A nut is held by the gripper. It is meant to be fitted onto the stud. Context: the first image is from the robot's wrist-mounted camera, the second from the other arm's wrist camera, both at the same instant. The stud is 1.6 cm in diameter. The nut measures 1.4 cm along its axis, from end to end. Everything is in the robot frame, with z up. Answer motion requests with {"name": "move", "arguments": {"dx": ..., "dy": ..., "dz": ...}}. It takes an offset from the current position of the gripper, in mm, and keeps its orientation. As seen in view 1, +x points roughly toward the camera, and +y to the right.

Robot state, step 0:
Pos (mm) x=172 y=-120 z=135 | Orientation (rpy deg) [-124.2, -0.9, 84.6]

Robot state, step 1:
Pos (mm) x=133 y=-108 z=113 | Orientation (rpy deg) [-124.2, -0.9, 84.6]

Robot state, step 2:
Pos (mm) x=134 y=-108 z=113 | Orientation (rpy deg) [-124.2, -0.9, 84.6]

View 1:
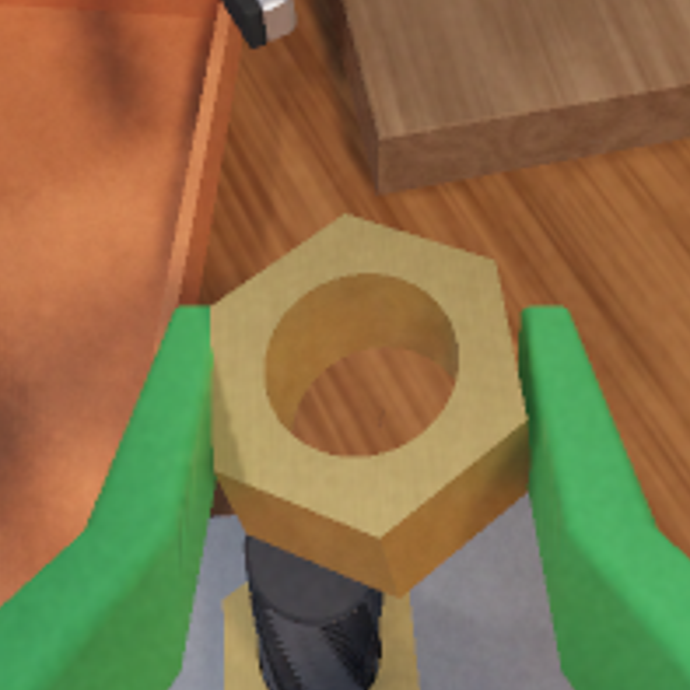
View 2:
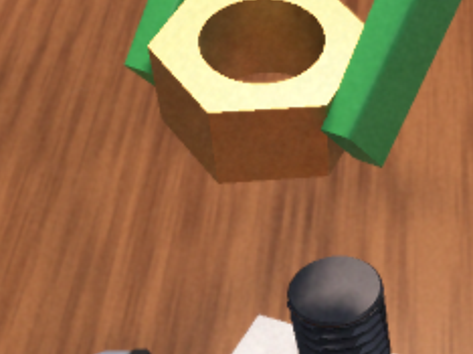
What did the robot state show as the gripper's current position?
x=134 y=-108 z=113

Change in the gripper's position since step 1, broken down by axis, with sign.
x=1 y=0 z=0

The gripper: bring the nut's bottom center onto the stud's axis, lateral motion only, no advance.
{"name": "move", "arguments": {"dx": -1, "dy": -7, "dz": 0}}
